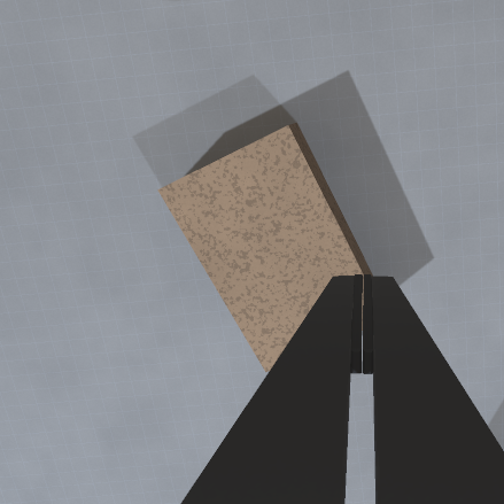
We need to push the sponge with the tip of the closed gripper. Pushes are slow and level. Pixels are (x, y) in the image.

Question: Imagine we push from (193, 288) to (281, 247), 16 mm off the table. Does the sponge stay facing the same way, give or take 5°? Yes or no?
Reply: Yes
